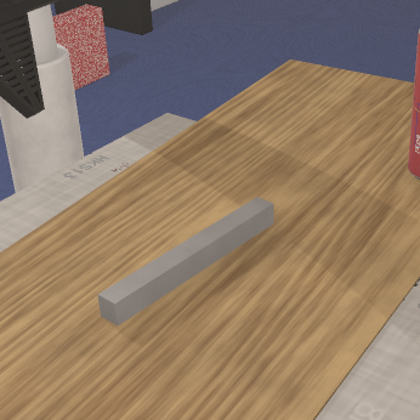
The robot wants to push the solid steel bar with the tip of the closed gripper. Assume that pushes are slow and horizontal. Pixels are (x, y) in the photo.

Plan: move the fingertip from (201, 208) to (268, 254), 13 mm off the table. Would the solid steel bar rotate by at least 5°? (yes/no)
yes
